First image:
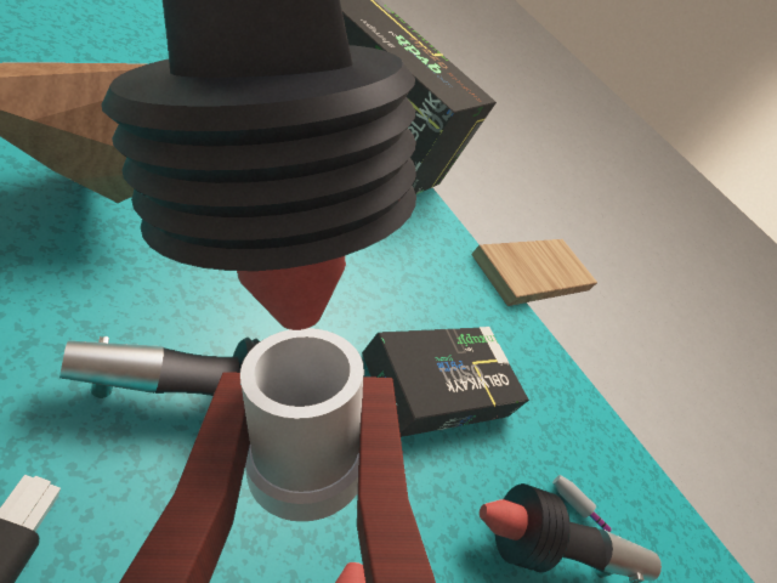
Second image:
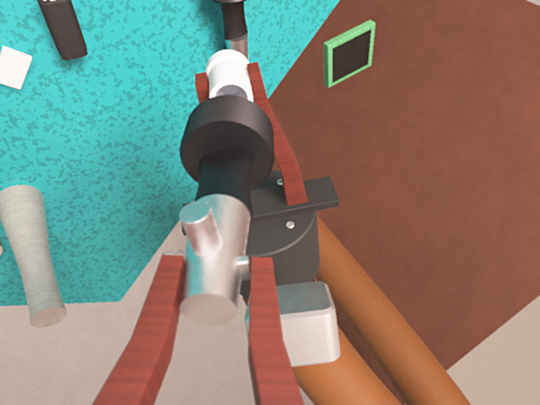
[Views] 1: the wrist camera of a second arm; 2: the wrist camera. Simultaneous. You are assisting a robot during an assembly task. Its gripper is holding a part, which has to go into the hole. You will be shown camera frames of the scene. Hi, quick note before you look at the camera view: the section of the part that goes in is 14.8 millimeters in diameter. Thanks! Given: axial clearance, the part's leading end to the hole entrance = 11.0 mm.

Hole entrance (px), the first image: [302, 369]
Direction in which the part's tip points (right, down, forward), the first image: [0.04, 0.84, 0.55]
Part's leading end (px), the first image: [300, 317]

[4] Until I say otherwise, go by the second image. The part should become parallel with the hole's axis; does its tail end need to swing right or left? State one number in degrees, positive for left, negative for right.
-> -6

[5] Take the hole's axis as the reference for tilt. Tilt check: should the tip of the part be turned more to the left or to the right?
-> left
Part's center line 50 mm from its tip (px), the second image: [223, 186]

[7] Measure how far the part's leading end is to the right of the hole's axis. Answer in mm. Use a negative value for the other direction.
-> 0.0
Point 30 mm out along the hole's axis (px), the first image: [295, 203]
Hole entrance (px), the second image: [231, 99]
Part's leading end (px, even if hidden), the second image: [232, 113]
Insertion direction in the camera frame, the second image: [-0.13, -0.71, 0.69]
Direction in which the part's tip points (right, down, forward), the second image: [-0.01, -0.66, 0.75]
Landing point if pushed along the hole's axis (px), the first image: [302, 369]

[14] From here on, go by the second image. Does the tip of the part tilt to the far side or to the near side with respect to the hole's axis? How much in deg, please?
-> Far side, 5°

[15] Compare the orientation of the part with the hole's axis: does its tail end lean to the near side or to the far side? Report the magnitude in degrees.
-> Near side, 5°
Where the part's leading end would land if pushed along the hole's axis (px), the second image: [231, 99]
